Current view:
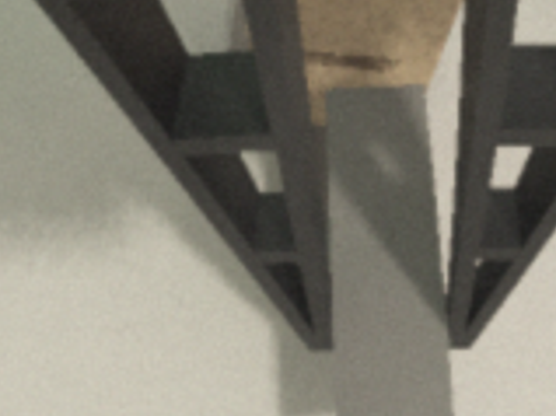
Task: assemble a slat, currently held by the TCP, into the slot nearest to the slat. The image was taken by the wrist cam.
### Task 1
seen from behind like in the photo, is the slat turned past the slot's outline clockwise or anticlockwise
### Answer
anticlockwise
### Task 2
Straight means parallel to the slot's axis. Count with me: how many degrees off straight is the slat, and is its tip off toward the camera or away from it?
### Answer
7 degrees, toward the camera.
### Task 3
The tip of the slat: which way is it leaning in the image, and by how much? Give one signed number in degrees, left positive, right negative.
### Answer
-4°
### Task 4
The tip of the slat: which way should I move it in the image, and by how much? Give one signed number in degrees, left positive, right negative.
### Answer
4°
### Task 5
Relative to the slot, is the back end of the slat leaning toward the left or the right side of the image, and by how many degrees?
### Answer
Toward the left side, 4 degrees
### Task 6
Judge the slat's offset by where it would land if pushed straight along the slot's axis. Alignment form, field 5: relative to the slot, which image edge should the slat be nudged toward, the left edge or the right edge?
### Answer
Left edge
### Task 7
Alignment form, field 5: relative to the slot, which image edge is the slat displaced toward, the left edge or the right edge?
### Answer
Right edge
